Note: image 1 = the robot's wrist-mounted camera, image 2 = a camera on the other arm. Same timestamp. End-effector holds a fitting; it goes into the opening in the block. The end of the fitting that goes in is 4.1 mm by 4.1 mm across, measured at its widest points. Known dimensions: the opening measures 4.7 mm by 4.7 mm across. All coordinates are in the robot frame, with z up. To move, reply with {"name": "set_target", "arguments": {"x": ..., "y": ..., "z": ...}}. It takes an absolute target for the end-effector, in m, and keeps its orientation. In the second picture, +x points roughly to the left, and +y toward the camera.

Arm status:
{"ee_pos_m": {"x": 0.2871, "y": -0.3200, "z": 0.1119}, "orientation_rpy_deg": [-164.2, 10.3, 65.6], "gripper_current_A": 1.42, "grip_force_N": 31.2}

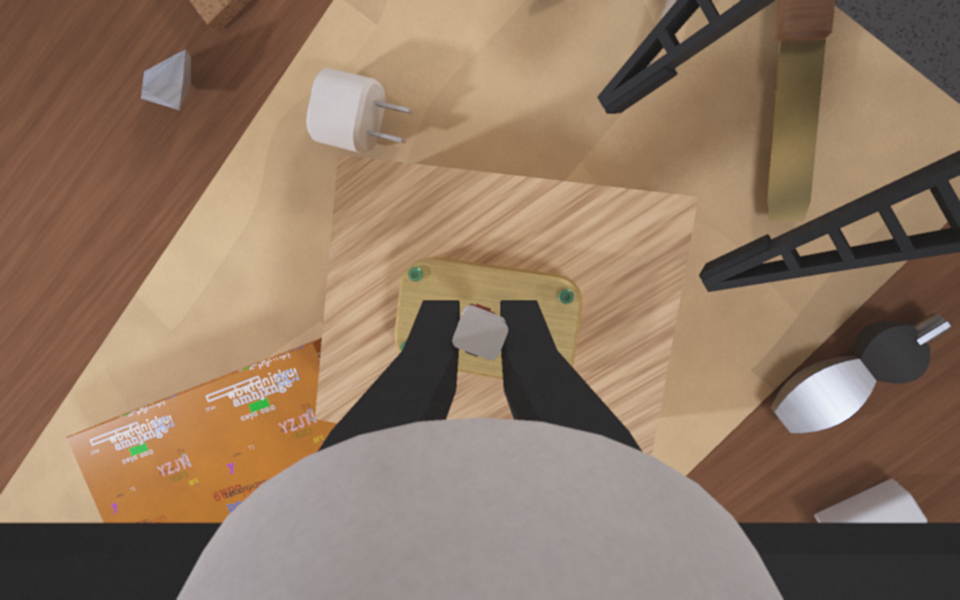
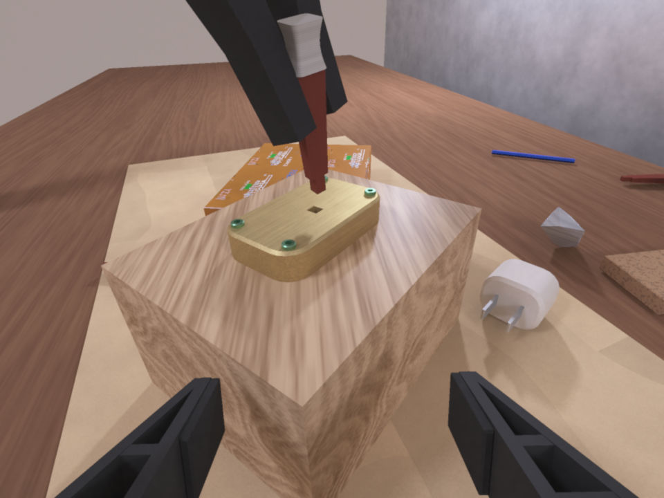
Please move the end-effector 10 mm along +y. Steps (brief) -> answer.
Now at {"x": 0.2871, "y": -0.3200, "z": 0.1119}
Move by {"x": 0.0000, "y": 0.0100, "z": 0.0000}
x: 0.2871 + 0.0000 = 0.2871
y: -0.3200 + 0.0100 = -0.3100
z: 0.1119 + 0.0000 = 0.1119
Final answer: {"name": "set_target", "arguments": {"x": 0.2871, "y": -0.3100, "z": 0.1119}}
